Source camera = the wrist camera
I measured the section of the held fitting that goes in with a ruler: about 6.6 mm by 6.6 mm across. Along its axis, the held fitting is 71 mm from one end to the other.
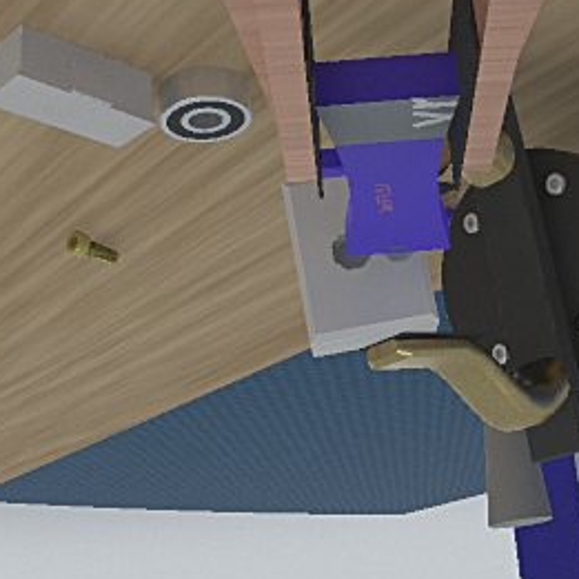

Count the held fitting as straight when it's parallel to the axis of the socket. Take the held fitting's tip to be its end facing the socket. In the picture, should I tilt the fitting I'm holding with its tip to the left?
Yes
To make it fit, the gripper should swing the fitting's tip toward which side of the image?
Left
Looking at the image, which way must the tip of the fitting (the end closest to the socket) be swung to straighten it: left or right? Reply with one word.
left
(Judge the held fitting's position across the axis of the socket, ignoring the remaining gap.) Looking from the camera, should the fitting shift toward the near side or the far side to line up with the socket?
Near side
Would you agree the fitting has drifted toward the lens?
No
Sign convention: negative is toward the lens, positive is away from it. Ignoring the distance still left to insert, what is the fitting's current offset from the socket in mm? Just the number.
0.9
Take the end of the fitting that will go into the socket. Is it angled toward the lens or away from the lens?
Toward the lens
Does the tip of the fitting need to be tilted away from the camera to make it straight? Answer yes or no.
yes
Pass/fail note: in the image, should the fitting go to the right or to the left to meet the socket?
To the left
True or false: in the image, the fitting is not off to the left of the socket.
True
